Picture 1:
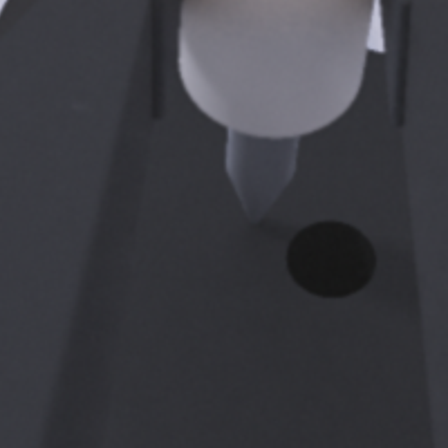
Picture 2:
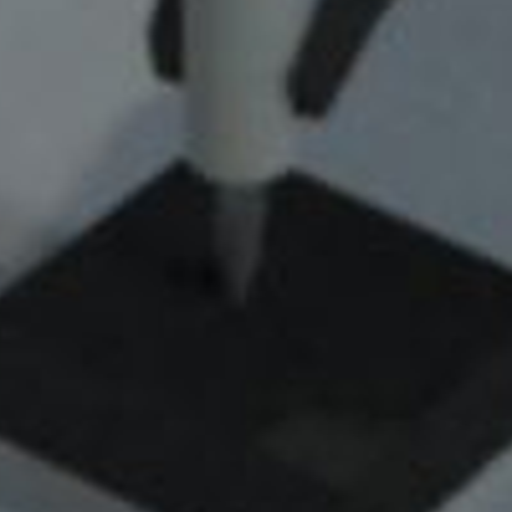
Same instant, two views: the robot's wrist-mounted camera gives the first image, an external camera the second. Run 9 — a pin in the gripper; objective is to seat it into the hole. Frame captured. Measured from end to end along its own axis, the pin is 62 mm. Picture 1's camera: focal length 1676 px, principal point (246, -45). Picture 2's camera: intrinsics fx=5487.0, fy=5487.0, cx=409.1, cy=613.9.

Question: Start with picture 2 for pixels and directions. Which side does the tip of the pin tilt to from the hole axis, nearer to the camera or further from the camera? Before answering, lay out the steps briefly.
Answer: Tip at (237, 304)
30 mm back along its center line: (242, 74)
If it were straight, that would be at (252, 80)
The difference has a component of 6.1 px further from the camera
At about 5.25 px/mm, that's 6.1 / 5.25 = 1.2 mm
Its rear end leans asin(1.2 / 30) = 2° that way, so its tip points nearer to the camera
Final answer: nearer
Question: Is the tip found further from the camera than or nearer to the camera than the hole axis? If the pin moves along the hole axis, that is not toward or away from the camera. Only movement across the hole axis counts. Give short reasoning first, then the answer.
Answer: Picture 2: tip at (237, 304), hole at (197, 276)
Picture 1: tip at (254, 219), hole at (331, 258)
Let g be the gap along the axis, d the offset away from picture 2's camera, and s the offset to the right in picture 2
s ≈ 4.6 mm
In picture 2 it looks -2.8 mm out along the axis: 0.81 g + 0.59 d = -2.8
In picture 1 it looks 2.5 mm out along the axis: 0.53 g - 0.79 d - 0.31 s = 2.5
Solving: g = 0.1 mm, d = -4.9 mm
Final answer: nearer
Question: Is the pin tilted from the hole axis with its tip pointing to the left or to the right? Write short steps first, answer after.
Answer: Tip at (237, 304)
30 mm back along its center line: (242, 74)
If it were straight, that would be at (252, 80)
The difference has a component of 11.1 px to the left
At about 9.29 px/mm, that's 11.1 / 9.29 = 1.2 mm
Its rear end leans asin(1.2 / 30) = 2° that way, so its tip points to the right
Final answer: right
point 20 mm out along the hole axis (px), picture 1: (343, 99)
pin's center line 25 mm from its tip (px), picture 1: (275, 19)
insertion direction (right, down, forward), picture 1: [0.00, 0.67, 0.74]
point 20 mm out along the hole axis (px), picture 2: (206, 129)
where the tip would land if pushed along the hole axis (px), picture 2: (237, 305)
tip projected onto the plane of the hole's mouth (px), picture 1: (254, 220)
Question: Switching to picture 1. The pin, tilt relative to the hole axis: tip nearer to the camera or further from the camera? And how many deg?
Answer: further, 1 deg
